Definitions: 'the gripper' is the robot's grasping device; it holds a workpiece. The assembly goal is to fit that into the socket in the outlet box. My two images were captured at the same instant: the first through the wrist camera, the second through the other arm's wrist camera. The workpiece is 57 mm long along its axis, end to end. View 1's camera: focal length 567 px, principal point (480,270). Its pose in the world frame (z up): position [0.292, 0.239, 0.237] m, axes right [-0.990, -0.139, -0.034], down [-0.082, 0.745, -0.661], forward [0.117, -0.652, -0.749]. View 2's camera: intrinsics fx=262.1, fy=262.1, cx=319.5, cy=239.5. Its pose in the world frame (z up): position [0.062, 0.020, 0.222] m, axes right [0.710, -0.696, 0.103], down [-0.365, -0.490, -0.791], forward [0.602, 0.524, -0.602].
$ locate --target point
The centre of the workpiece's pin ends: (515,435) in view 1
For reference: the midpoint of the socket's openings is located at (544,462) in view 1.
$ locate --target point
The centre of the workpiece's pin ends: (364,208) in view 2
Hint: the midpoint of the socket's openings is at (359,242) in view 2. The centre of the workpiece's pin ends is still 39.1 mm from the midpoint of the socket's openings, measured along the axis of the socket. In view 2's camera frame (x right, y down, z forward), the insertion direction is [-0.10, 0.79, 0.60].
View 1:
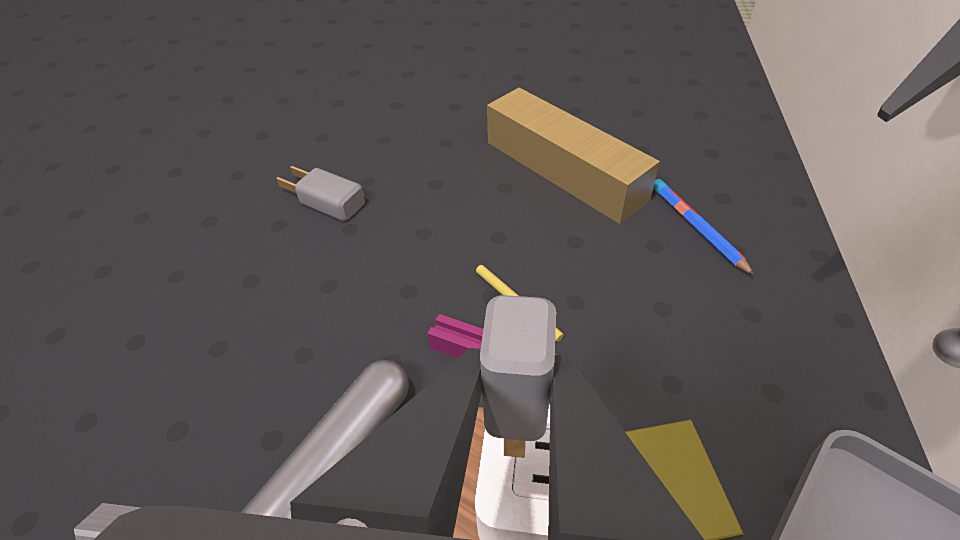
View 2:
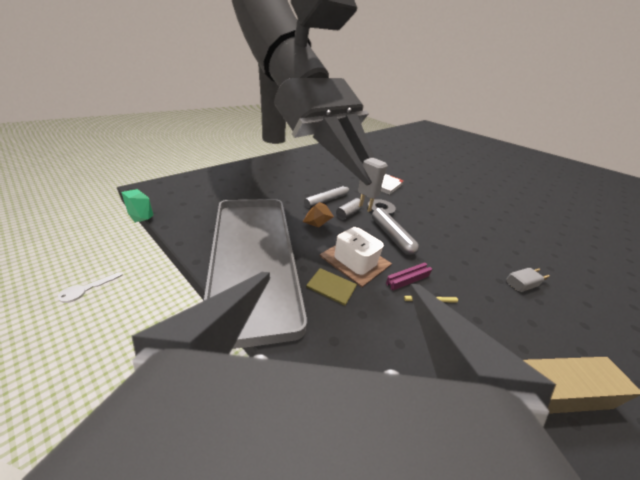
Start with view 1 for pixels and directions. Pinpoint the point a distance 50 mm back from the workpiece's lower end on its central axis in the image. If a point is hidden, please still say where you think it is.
(518,344)
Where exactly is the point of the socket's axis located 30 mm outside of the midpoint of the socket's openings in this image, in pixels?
(549,425)
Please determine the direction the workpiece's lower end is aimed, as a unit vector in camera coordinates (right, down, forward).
[0.03, 0.66, 0.75]
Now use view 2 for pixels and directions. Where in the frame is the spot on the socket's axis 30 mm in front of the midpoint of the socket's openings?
(364,221)
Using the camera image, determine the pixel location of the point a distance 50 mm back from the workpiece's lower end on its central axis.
(374,167)
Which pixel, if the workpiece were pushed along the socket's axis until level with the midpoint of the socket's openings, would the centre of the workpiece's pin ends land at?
(358,235)
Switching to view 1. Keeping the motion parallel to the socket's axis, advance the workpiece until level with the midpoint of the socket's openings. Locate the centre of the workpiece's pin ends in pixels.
(514,483)
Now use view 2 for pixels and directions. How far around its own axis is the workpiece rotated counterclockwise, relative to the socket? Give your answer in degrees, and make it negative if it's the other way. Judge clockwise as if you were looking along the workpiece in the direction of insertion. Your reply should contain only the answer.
1
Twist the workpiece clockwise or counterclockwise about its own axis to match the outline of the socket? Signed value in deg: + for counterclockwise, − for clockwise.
-1
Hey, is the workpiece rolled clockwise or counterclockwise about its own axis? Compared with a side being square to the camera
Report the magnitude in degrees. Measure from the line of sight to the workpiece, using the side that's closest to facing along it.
Unclear from this view: somewhere between 41° clockwise and 6° clockwise. A closer look or another angle would help.
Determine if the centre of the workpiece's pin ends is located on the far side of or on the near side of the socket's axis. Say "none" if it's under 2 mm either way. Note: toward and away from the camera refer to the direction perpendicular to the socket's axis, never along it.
Far side
